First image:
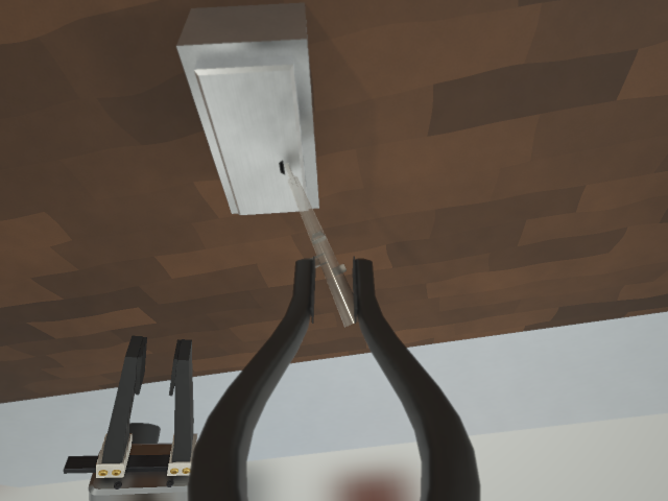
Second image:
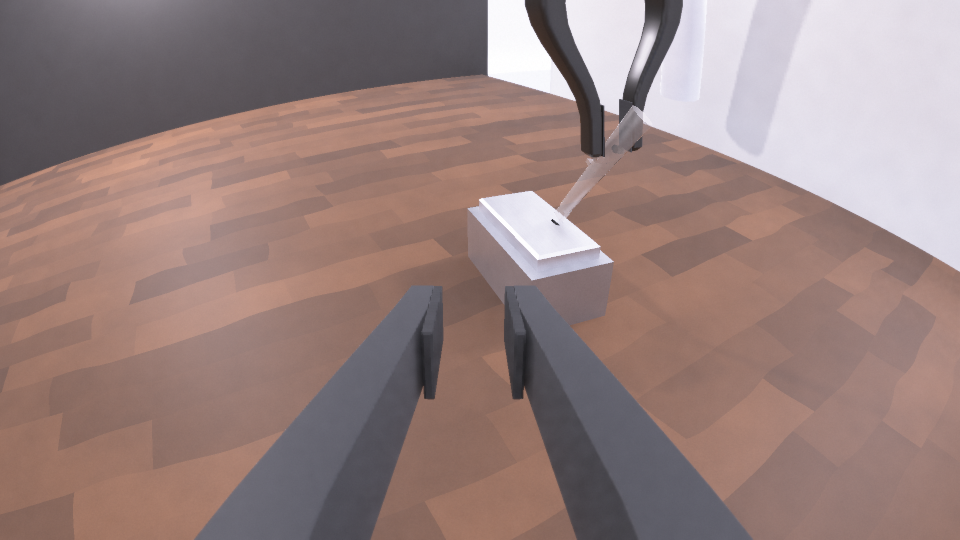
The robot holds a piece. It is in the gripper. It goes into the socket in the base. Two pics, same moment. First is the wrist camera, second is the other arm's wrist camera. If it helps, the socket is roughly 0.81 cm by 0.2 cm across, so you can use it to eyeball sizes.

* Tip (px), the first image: x=287, y=167
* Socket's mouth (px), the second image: x=554, y=222

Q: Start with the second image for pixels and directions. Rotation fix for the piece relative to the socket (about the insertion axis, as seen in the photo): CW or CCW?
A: CW
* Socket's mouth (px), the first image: x=281, y=167
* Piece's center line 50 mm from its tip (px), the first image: x=334, y=274
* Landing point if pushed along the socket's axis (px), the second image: x=557, y=220
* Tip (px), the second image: x=557, y=216
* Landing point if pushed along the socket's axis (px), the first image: x=287, y=163

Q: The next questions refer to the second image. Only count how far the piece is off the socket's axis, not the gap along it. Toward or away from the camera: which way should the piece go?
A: Toward the camera

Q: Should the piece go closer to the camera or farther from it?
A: Closer

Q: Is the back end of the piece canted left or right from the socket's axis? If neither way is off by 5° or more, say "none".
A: Right

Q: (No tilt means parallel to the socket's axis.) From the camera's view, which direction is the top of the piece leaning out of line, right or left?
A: Right
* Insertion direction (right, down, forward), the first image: [-0.07, -0.78, 0.62]

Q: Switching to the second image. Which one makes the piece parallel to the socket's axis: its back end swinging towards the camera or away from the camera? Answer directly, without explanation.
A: Away

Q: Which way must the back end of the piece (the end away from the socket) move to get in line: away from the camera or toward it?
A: Away from the camera
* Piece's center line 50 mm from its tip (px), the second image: x=615, y=147
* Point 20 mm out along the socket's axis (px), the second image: x=557, y=186
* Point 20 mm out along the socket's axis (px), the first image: x=281, y=200
